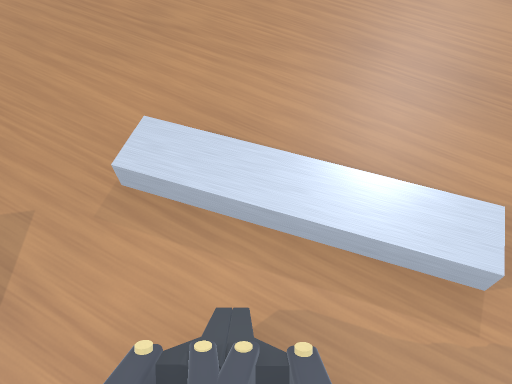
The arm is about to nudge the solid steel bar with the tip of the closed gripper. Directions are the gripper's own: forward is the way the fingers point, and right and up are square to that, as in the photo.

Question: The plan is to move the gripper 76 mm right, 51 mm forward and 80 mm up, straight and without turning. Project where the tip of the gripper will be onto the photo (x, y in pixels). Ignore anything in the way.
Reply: (422, 92)

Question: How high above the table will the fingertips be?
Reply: 22 mm

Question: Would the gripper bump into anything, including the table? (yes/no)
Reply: yes
